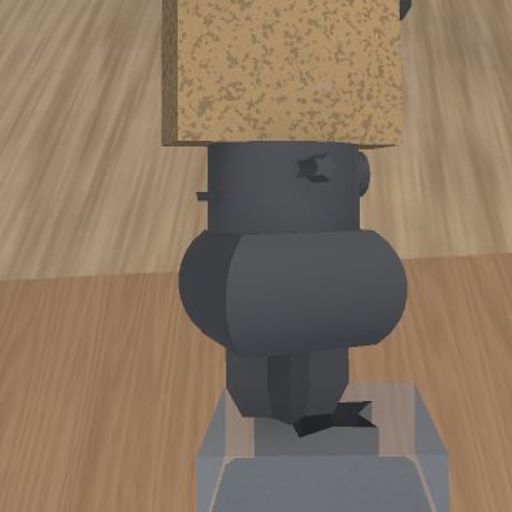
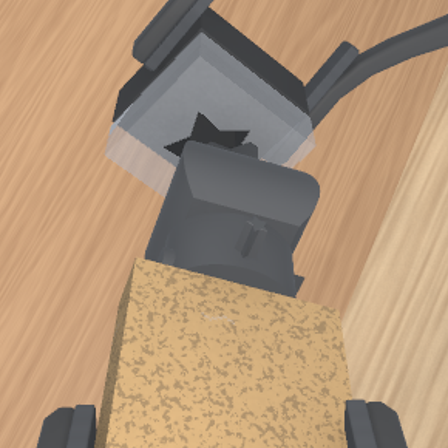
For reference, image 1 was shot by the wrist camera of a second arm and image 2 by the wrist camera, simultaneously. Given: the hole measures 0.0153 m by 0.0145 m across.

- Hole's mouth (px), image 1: (321, 414)
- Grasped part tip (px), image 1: (287, 410)
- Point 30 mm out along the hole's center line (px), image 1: (320, 163)
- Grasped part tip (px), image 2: (230, 163)
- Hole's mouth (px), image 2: (209, 150)
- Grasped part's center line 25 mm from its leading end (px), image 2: (229, 270)
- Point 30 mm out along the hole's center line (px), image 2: (207, 275)
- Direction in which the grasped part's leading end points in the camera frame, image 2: [0.03, -0.45, 0.89]
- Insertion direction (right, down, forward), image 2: [0.01, -0.42, 0.91]
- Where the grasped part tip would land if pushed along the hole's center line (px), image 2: (230, 161)
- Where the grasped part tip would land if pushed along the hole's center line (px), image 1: (287, 416)
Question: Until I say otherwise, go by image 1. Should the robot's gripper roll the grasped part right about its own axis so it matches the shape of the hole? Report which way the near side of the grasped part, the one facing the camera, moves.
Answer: No
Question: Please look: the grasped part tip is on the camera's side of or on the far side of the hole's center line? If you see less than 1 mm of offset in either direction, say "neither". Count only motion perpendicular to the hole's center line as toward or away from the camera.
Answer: neither
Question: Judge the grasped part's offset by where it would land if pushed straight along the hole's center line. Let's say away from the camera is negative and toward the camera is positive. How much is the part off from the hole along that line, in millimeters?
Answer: +1 mm
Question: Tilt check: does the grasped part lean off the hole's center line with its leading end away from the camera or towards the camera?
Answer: Towards
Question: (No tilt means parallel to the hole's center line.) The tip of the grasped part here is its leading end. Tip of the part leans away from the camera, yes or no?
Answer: No
